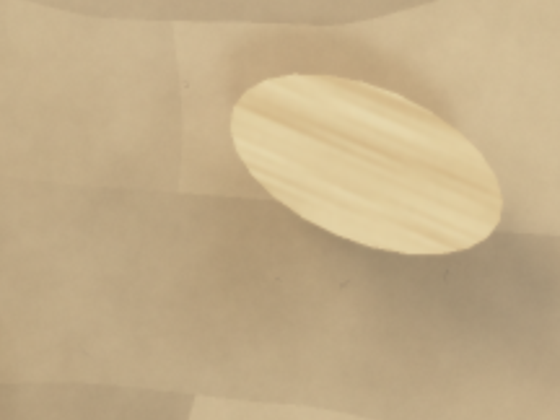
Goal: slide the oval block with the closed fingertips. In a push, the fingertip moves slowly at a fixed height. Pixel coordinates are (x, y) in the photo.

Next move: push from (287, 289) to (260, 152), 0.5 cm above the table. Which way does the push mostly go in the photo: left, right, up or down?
up

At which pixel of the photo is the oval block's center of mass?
(363, 163)

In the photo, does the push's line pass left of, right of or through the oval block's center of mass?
Left of it

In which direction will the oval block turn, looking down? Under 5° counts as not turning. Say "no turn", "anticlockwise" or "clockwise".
clockwise
